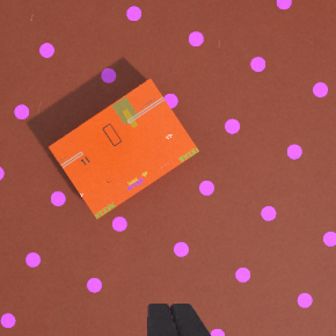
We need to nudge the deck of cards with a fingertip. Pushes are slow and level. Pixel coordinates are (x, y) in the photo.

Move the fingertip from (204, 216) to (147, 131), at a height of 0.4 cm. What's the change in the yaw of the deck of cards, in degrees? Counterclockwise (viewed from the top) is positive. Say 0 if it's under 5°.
31
